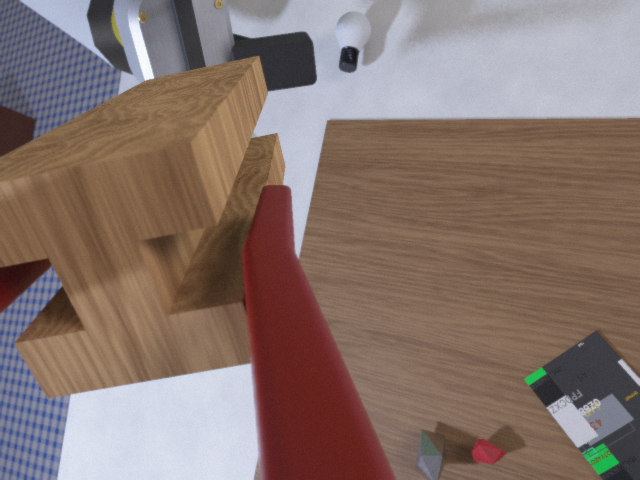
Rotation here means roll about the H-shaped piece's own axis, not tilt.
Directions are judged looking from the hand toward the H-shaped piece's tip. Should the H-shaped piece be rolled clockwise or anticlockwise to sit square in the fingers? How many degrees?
Clockwise, 11°

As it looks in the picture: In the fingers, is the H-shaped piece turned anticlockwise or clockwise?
Anticlockwise

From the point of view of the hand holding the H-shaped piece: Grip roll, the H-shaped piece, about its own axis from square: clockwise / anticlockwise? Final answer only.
Anticlockwise
